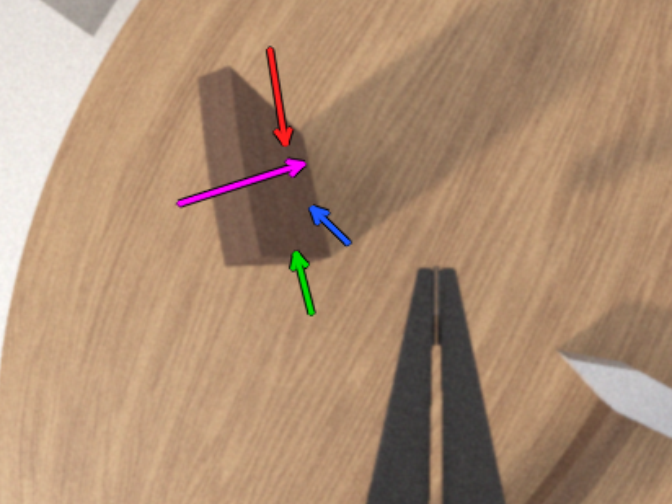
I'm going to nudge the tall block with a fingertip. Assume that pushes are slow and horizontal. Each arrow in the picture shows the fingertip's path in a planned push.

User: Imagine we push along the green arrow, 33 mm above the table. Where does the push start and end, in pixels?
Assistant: From (311, 312) to (296, 254)

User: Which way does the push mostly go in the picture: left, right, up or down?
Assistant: up

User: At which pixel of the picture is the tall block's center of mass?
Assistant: (273, 183)

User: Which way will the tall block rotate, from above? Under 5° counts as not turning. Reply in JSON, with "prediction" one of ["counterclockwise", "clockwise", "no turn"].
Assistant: {"prediction": "no turn"}
